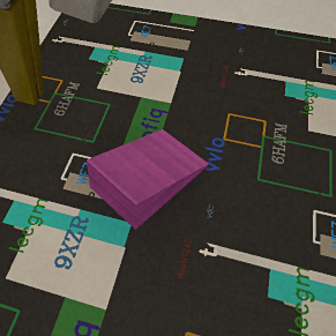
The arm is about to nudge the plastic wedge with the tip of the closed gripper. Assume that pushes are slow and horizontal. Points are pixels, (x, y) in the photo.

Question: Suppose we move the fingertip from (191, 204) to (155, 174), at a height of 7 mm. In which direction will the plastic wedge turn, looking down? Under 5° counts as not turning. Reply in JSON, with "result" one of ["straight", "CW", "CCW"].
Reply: {"result": "CCW"}
